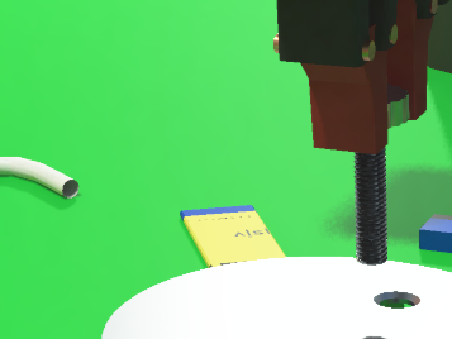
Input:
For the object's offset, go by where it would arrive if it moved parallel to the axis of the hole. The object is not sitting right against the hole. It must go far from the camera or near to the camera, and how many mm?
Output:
Far from the camera, by 2 mm.

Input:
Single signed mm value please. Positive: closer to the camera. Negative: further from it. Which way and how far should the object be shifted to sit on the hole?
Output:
-2

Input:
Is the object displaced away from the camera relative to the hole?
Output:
No

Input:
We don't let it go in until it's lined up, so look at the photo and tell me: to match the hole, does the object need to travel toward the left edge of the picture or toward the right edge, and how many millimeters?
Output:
Toward the right edge, 6 mm

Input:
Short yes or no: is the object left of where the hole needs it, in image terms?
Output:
Yes

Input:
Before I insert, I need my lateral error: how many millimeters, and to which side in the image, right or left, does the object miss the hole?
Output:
6 mm, left
